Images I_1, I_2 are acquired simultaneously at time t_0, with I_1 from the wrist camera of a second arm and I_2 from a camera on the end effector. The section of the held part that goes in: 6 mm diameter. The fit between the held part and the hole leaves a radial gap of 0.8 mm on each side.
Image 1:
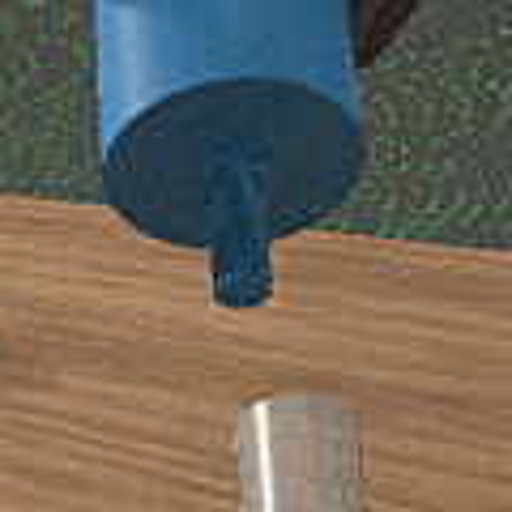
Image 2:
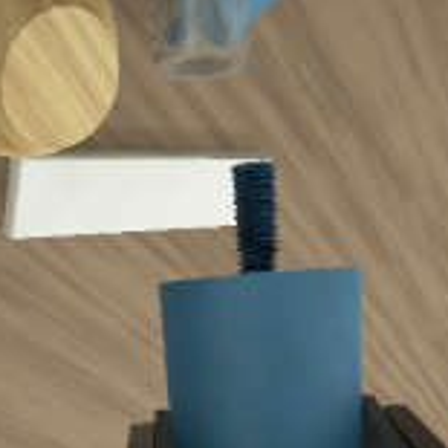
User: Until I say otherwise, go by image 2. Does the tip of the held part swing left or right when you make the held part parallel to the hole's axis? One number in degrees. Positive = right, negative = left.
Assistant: 0
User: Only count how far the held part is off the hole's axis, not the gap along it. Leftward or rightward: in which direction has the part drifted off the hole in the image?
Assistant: Rightward
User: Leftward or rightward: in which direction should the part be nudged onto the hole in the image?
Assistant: Leftward
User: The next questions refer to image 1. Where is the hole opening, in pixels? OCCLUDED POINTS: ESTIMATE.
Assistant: (297,421)
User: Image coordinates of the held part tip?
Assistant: (243,294)
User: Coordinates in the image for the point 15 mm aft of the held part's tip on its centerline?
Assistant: (232,161)
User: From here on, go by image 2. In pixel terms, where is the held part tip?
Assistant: (253,164)
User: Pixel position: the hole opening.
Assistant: (202,66)
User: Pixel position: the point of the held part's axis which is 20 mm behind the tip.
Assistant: (260,325)
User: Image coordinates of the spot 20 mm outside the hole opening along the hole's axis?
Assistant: (212,233)
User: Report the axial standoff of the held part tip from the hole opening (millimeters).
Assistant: 12.1 mm
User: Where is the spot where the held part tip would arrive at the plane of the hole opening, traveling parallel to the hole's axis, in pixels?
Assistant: (248,61)
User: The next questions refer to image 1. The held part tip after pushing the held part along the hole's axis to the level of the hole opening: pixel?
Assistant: (251,408)
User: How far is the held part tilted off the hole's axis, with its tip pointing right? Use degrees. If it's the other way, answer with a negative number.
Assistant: 1
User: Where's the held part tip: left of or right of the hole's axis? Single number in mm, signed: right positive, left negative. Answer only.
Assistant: -4.3
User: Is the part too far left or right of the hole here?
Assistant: left
